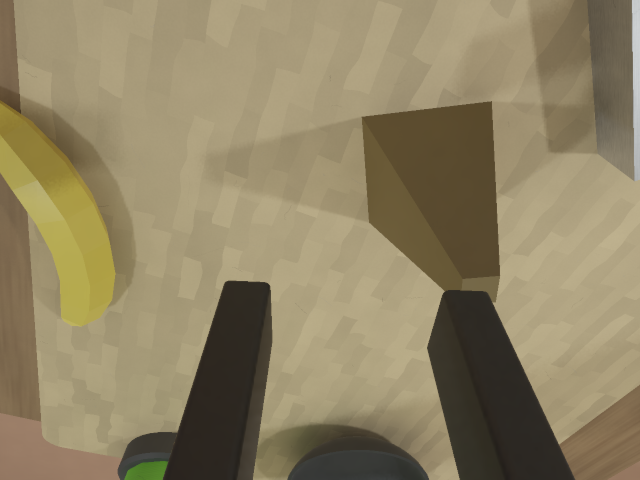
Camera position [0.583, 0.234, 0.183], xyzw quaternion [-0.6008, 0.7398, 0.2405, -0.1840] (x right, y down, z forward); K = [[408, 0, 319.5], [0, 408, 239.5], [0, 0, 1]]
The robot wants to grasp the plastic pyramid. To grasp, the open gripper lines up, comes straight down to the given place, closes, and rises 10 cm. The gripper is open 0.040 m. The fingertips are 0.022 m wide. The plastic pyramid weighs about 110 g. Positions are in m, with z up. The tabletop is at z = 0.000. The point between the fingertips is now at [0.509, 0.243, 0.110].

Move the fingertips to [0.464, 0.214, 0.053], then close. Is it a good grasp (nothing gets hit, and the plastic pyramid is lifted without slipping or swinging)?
No.
